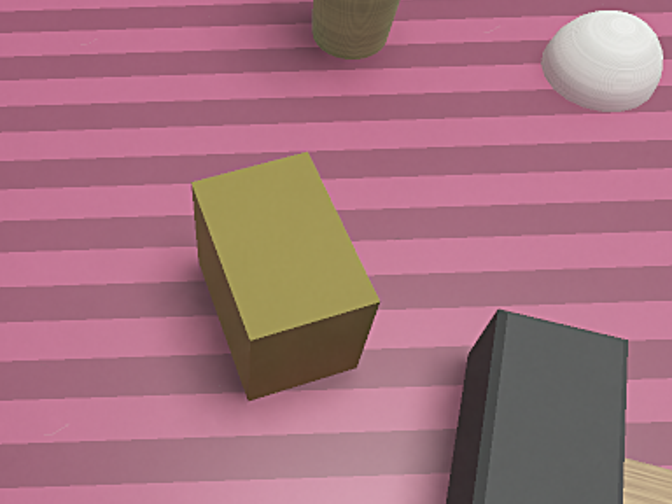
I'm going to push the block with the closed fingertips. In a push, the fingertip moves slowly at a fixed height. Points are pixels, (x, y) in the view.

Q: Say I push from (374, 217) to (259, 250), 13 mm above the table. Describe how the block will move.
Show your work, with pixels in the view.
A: In the view, it goes mostly left.
The center of mass is at (277, 279). Projected to the push's height, it's at (275, 298).
The push's line passes above the center of mass.
Pushing left, above the center of mass, turns it counterclockwise.
Answer: It slides, and turns counterclockwise by about 45° (seen from above).
